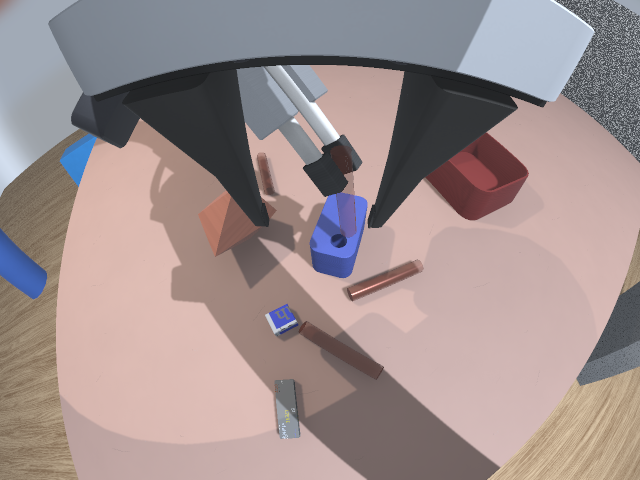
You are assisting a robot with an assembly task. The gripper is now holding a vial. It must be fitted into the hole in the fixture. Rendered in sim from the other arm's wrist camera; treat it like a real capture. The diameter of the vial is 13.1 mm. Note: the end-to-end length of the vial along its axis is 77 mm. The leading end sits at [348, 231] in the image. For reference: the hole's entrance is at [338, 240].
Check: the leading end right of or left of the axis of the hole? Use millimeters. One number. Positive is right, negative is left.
+8
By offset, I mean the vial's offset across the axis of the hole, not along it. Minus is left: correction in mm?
-8 mm
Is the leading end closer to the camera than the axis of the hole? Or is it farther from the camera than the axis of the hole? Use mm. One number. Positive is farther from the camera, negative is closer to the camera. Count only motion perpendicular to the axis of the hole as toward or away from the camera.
-2
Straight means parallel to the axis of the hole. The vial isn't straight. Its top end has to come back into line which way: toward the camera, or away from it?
toward
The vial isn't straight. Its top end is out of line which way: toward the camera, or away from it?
away
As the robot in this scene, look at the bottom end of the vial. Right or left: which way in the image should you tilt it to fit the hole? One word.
left
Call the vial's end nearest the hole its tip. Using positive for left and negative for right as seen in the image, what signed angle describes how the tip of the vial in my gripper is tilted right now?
-6°
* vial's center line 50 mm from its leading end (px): [344, 184]
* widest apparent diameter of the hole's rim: 17 px
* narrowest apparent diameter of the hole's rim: 14 px
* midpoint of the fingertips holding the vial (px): [344, 178]
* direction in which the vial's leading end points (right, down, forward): [0.13, 0.63, 0.77]
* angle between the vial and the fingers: 32 deg
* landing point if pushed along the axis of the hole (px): [347, 242]
